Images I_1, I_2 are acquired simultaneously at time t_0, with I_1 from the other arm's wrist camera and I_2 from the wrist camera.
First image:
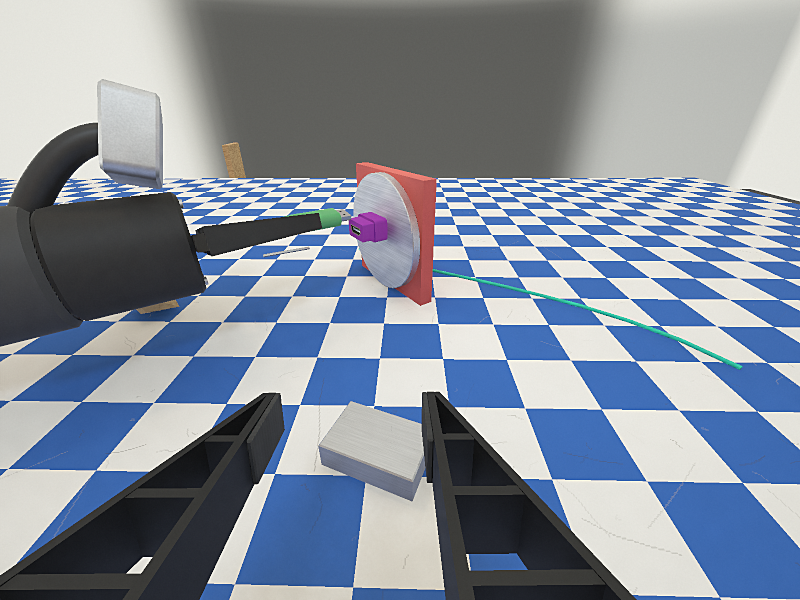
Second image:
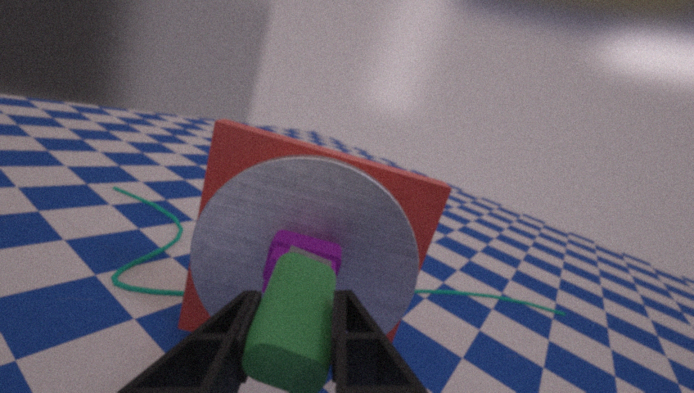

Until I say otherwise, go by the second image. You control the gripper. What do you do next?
Turn the gripped connector 8° anticlockwise, as seen from its rear end. Move the gripped connector 2 mm to the left and 14 mm away from the viewer. Then guide it straight in.
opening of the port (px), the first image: (355, 230)
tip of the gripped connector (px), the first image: (347, 214)
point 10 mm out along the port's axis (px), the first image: (344, 232)
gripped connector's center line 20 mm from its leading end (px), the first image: (323, 219)
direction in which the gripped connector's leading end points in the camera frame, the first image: [0.83, -0.28, 0.49]
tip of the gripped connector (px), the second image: (309, 258)
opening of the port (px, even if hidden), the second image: (298, 283)
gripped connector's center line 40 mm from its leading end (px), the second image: (290, 343)
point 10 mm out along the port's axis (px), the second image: (294, 299)
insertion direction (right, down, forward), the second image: [-0.01, -0.29, 0.96]
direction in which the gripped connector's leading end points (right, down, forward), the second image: [-0.01, -0.29, 0.96]
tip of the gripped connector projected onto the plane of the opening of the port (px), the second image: (310, 250)
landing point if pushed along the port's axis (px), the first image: (355, 213)
